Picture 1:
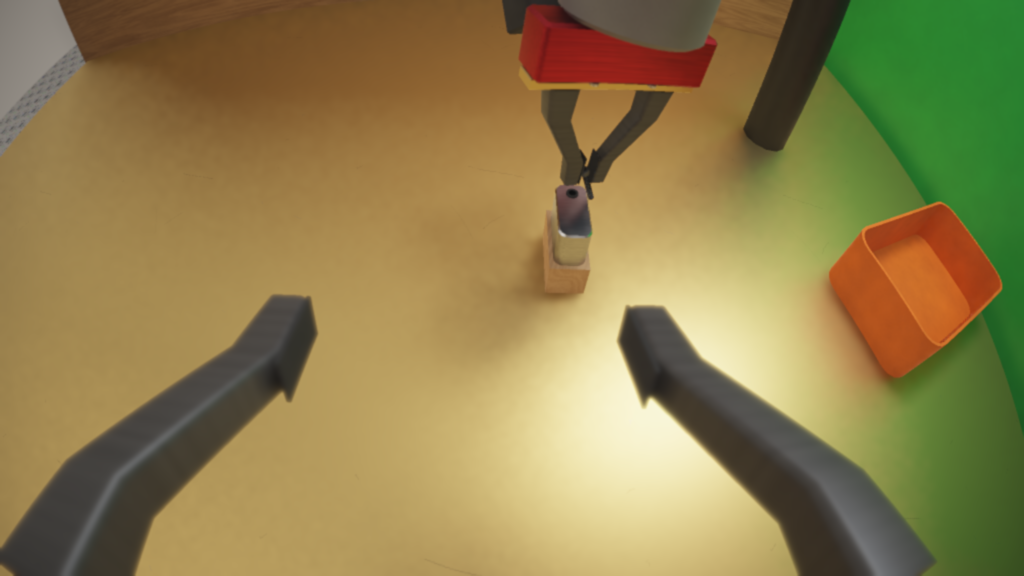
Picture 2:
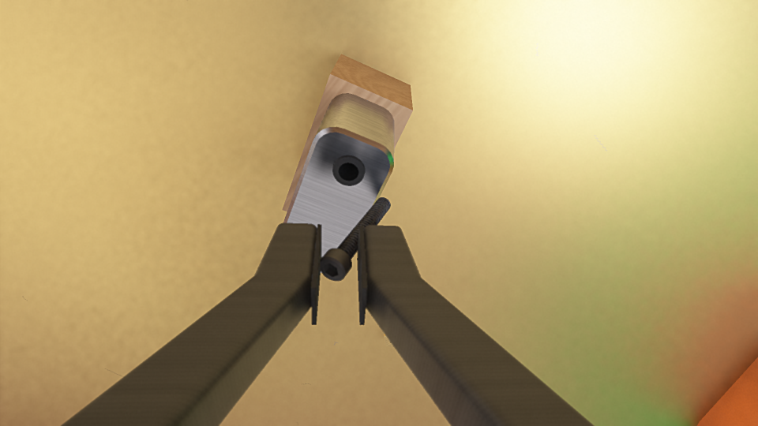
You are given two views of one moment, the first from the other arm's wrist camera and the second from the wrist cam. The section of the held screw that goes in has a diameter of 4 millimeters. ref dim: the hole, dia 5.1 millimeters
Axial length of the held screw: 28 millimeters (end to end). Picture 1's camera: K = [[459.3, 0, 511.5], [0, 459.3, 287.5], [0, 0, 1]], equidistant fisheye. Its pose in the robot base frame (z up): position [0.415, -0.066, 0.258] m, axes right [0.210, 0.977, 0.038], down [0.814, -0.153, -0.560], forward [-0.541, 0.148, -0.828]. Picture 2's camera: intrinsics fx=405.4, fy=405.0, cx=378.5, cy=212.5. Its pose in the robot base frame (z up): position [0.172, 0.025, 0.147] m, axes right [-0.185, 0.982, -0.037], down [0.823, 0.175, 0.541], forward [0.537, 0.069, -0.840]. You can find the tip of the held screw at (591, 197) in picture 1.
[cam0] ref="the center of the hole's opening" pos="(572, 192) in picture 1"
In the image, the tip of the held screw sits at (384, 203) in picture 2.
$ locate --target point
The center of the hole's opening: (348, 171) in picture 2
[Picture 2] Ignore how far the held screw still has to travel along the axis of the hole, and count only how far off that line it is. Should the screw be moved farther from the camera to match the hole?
No

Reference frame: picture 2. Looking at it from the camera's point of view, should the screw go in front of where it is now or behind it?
front

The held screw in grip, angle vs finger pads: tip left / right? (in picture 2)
right
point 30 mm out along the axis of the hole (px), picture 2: (332, 245)
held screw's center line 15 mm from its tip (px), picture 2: (359, 234)
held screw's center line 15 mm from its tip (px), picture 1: (587, 183)

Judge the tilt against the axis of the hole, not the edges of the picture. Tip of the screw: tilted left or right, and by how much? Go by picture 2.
Right by 20.6°

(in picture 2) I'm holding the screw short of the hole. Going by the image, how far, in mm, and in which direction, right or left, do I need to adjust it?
9.9 mm, left
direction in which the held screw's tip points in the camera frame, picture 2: [0.39, -0.49, 0.78]
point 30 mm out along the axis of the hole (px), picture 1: (579, 156)
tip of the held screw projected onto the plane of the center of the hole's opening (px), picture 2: (384, 201)
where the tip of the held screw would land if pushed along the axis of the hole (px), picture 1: (590, 198)
